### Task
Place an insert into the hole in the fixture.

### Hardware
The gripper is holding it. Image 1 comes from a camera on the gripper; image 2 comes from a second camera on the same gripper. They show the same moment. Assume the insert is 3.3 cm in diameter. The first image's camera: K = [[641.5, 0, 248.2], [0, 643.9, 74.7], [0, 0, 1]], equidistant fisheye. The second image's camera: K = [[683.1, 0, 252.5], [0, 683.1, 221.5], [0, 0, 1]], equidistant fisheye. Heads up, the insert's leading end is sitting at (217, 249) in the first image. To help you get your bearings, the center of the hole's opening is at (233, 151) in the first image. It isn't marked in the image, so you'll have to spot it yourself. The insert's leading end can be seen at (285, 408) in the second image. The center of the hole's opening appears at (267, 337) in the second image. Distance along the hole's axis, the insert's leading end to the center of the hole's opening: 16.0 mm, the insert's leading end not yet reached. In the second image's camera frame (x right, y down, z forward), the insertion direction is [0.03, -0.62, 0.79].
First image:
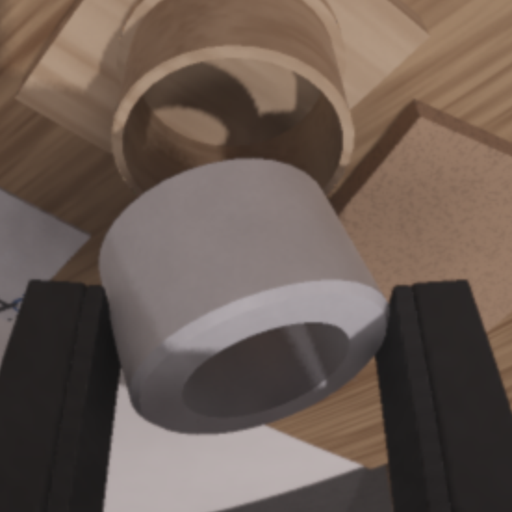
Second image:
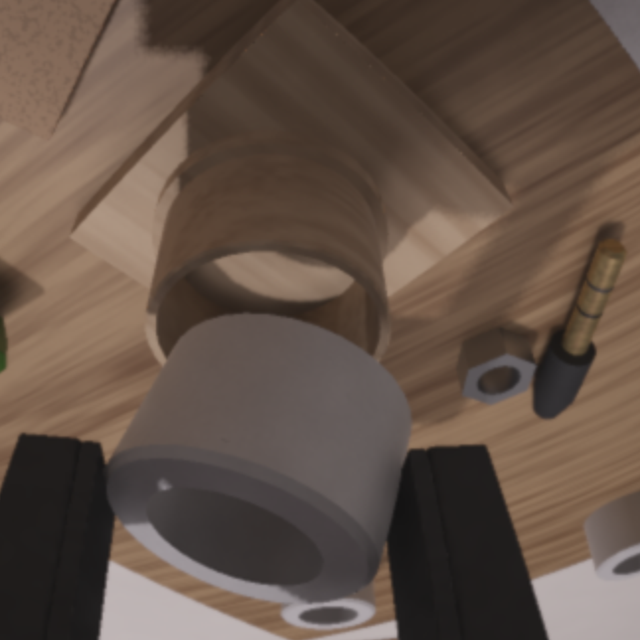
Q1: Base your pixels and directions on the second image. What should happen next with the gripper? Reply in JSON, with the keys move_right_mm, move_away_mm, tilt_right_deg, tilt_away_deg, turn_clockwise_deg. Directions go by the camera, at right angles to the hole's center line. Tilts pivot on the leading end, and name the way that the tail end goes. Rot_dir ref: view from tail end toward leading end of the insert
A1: {"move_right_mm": -2.6, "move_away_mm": 3.8, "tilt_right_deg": 17, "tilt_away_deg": 2, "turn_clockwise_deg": 0}

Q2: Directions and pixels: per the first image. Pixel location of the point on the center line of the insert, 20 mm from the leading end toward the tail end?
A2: (266, 371)

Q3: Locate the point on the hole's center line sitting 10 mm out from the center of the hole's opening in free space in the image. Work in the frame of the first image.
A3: (233, 198)

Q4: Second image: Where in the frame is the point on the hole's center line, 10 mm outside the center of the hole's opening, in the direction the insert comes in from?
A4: (266, 389)

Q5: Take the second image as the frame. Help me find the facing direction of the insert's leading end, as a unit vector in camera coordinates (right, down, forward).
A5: [0.32, -0.56, 0.76]

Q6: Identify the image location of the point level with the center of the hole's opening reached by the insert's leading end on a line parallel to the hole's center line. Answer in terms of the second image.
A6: (285, 319)

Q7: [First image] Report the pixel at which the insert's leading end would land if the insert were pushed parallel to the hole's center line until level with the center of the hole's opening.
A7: (218, 170)

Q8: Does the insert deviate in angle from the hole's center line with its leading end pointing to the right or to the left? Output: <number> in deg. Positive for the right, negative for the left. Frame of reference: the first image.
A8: -17

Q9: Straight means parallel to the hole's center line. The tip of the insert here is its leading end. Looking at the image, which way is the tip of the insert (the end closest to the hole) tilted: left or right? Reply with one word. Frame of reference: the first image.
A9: left

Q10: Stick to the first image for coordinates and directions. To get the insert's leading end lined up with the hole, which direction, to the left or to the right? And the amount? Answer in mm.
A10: Right, 2.3 mm

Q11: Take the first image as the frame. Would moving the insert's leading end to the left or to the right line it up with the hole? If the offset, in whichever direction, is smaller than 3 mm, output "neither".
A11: neither
